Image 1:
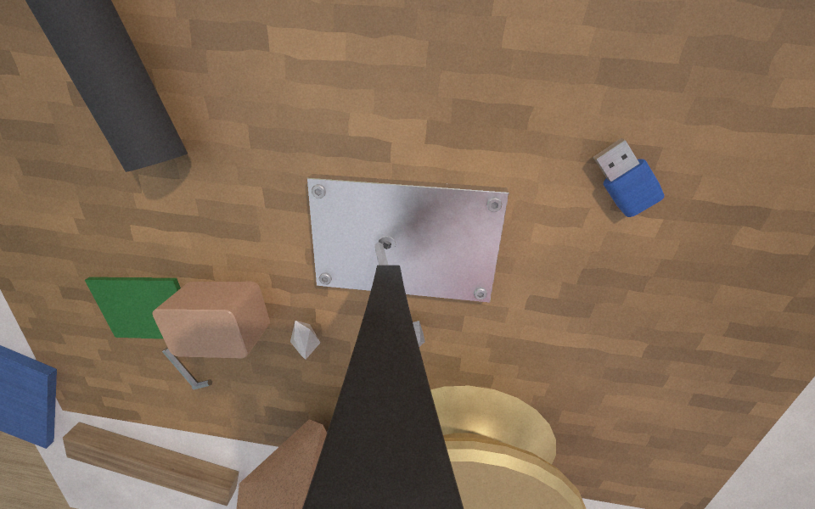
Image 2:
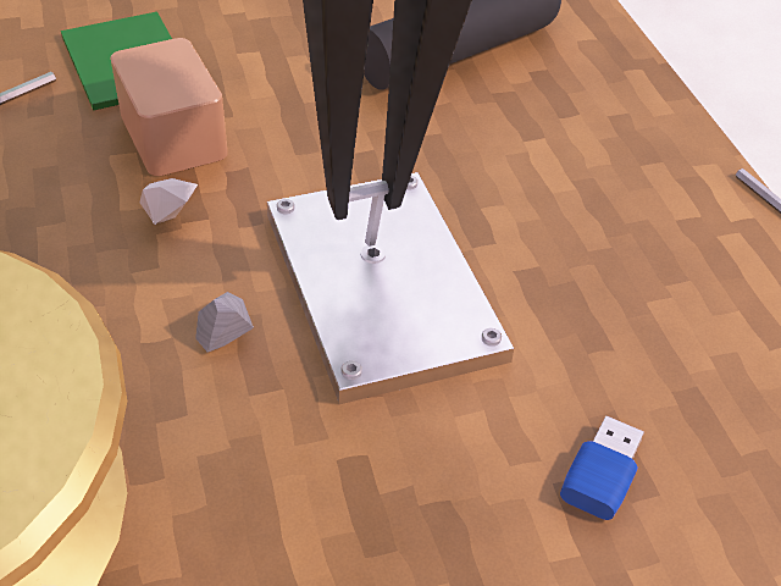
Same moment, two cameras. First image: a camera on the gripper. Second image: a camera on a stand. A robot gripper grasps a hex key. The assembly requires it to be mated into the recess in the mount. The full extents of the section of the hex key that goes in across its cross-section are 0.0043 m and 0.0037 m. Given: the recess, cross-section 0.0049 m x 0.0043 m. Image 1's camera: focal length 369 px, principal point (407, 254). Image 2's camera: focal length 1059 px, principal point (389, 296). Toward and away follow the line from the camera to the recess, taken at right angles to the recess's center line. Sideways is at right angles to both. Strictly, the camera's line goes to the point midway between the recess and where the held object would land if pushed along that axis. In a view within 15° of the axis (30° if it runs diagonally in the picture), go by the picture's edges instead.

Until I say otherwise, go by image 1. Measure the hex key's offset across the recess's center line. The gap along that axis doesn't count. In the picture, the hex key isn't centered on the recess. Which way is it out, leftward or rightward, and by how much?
Leftward, 3.3 mm

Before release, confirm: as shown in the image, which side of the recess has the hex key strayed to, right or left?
Left

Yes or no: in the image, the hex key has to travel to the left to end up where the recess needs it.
No

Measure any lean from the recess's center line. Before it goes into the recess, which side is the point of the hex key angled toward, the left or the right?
It's angled toward the left.

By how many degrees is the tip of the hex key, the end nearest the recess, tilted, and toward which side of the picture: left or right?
17° to the left

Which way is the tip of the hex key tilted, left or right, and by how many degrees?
Left, 17 degrees
